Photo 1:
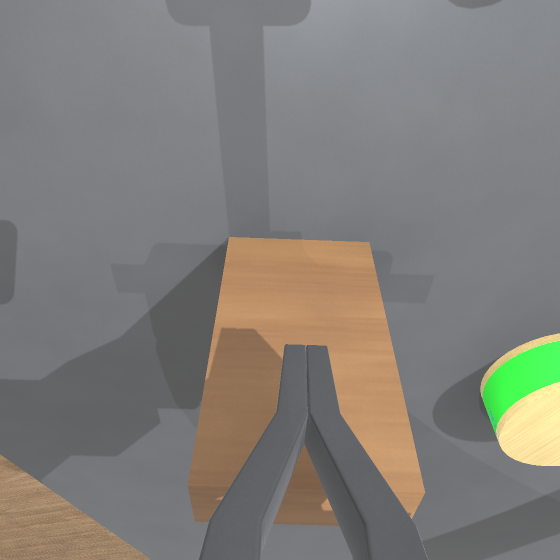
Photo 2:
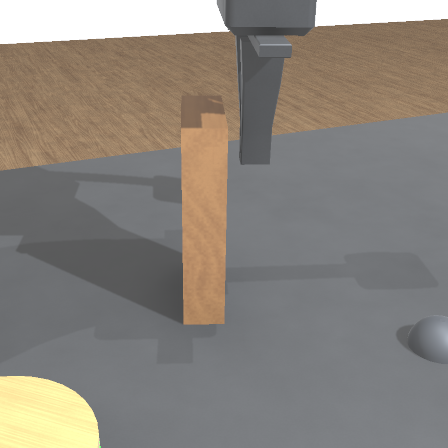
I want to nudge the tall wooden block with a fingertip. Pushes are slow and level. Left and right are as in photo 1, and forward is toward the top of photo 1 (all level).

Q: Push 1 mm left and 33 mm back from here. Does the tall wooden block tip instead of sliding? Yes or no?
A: Yes
